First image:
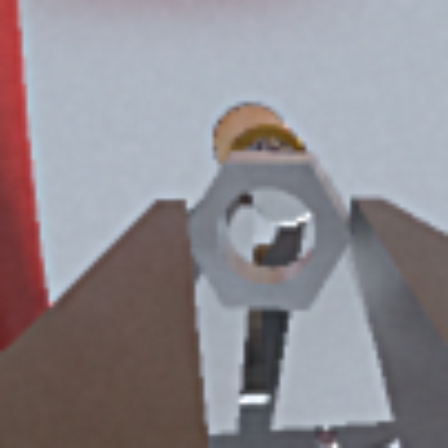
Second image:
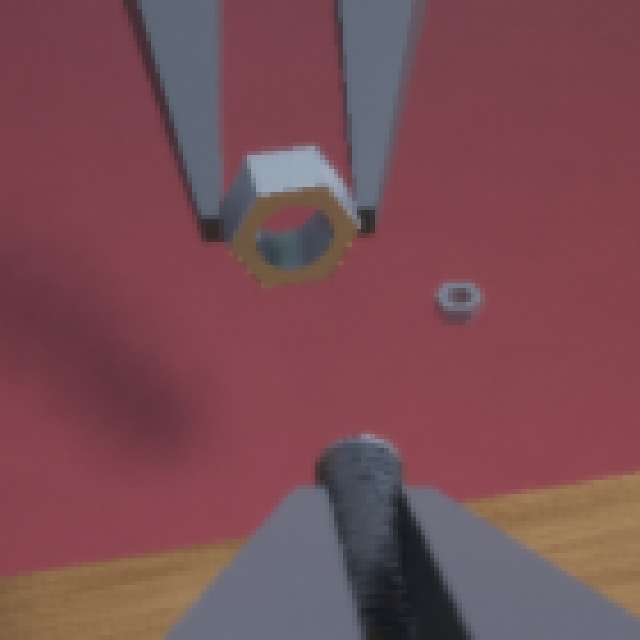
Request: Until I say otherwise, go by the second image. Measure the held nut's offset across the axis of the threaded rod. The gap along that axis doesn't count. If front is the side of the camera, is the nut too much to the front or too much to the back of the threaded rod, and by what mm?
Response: Too much to the back, 3.7 mm.
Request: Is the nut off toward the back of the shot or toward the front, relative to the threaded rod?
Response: Toward the back
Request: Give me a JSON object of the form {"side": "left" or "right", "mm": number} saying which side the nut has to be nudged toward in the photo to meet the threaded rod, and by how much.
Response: {"side": "right", "mm": 6.3}
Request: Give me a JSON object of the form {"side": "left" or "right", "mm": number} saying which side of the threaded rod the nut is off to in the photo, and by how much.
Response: {"side": "left", "mm": 6.3}
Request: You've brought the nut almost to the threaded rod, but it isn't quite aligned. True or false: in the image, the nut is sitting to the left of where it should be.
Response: True
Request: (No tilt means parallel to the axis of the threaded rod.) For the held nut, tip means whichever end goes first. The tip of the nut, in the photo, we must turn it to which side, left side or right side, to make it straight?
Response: left
